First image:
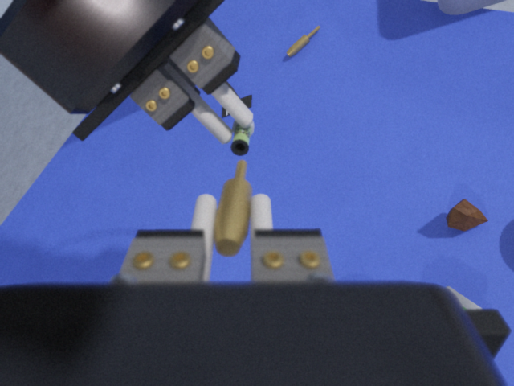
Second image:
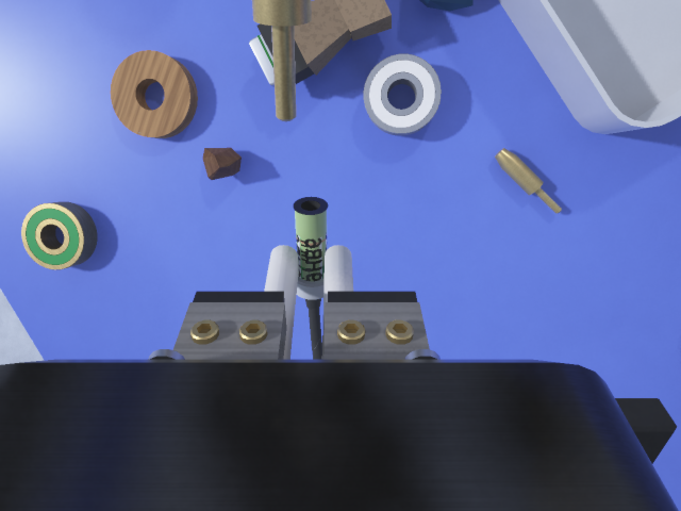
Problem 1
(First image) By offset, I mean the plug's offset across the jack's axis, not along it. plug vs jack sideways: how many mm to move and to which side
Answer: 2 mm, left

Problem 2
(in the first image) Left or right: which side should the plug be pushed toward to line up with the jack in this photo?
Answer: left

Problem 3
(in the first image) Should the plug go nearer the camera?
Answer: No

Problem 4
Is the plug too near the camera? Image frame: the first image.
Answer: Yes

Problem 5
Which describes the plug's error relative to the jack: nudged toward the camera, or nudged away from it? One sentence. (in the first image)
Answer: It's nudged toward the camera.
